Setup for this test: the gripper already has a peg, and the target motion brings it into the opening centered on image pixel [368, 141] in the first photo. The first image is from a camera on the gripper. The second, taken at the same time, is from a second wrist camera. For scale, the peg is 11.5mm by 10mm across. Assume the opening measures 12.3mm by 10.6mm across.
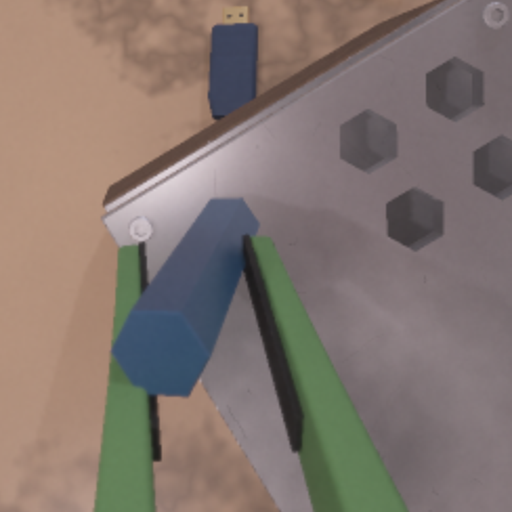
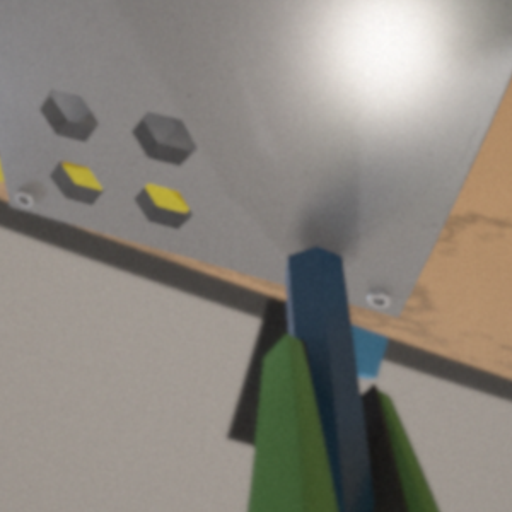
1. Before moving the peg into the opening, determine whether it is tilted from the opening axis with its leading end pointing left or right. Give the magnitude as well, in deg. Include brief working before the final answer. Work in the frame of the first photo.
Leading end at (228,224)
50 mm back along its center line: (166,340)
If it were straight, that would be at (289,288)
The difference has a component of 119.6 px left
At about 8.84 px/mm, that's 119.6 / 8.84 = 13.5 mm
Its rear end leans asin(13.5 / 50) = 16° that way, so its leading end points right
Answer: 16° right
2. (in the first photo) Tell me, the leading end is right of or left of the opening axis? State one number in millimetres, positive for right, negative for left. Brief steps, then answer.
Leading end at (228,224), opening at (368,141)
Gap along the axis ≈ 3.0 mm
Pushed straight in, it lands at (226,221)
Its miss has a component of 141.6 px left
Scale that way ≈ 5.37 px/mm
Offset = 141.6 / 5.37 = 26.4 mm
Answer: -26.4
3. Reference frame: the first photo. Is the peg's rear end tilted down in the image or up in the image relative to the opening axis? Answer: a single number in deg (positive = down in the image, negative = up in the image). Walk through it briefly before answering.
Leading end at (228,224)
50 mm back along its center line: (166,340)
If it were straight, that would be at (289,288)
The difference has a component of 57.9 px down in the image
At about 8.75 px/mm, that's 57.9 / 8.75 = 6.6 mm
Its rear end leans asin(6.6 / 50) = 8° that way, so its leading end points up in the image
Answer: 8
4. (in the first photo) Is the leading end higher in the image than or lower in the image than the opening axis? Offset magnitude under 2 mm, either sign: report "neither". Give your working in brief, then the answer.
Leading end at (228,224), opening at (368,141)
Gap along the axis ≈ 3.0 mm
Pushed straight in, it lands at (226,221)
Its miss has a component of 80.7 px down in the image
Scale that way ≈ 5.34 px/mm
Offset = 80.7 / 5.34 = 15.1 mm
Answer: Lower
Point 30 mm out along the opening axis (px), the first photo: (438,146)
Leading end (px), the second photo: (312,264)
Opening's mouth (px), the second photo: (163,206)
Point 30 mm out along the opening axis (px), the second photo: (100,331)
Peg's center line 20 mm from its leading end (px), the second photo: (323,360)
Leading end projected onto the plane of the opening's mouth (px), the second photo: (316,252)
